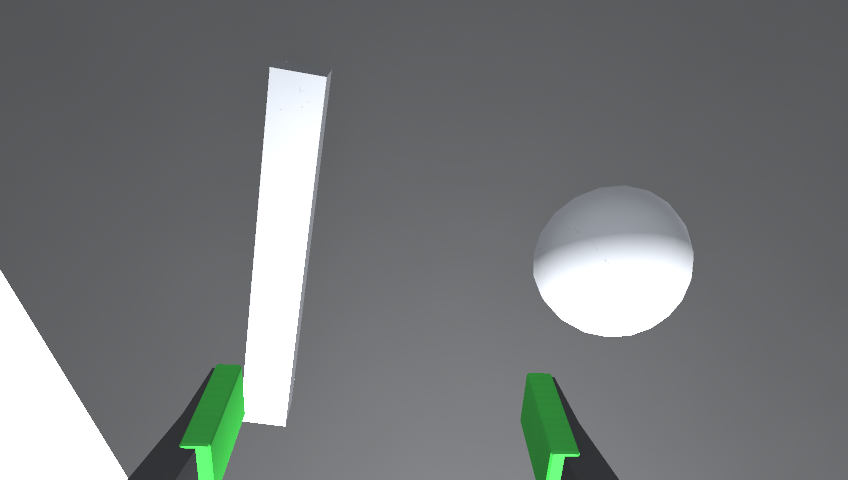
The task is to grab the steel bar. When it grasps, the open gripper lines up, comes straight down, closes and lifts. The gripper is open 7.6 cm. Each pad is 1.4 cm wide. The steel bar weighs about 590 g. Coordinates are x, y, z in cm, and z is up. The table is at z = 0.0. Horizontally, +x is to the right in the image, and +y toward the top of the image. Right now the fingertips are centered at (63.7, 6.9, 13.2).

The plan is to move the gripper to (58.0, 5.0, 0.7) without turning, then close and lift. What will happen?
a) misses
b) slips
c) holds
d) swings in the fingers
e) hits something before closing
c

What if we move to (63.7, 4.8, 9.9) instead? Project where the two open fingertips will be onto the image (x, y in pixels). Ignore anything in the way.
(273, 381) and (502, 387)

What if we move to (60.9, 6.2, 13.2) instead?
(143, 410) and (422, 417)

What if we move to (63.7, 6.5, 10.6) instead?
(263, 349) and (508, 356)

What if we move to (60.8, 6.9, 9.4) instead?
(178, 320) and (413, 327)

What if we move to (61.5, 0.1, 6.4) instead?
(246, 424) and (432, 428)

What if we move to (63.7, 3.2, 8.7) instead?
(283, 396) and (495, 402)

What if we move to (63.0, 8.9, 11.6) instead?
(222, 293) and (493, 302)
